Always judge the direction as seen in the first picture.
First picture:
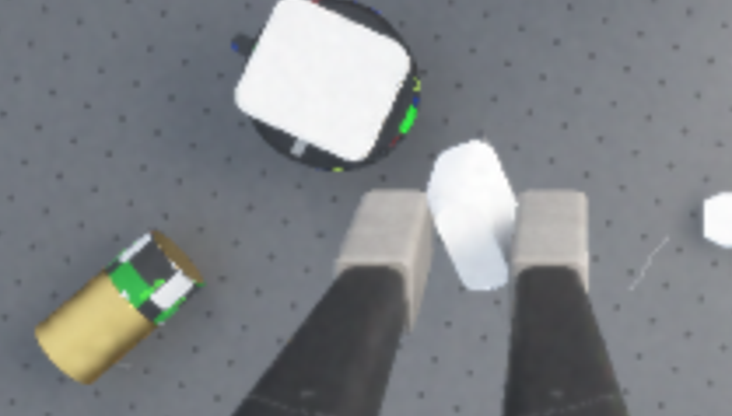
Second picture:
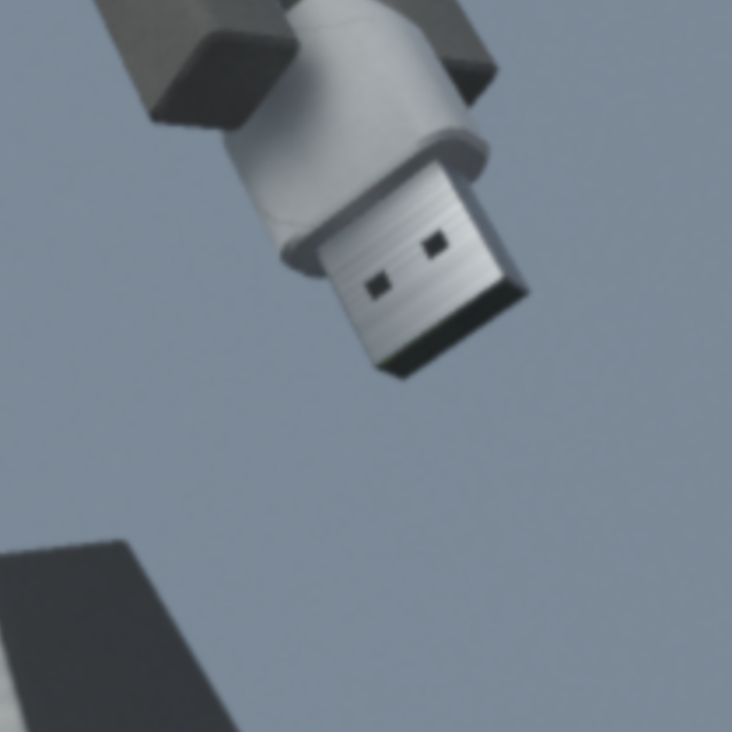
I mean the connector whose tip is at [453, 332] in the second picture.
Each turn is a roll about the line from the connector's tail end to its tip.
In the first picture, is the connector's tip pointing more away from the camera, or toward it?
away

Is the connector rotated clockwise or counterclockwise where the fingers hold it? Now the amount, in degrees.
counterclockwise, 21°

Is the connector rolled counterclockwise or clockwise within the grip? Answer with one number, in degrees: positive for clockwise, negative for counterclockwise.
-21
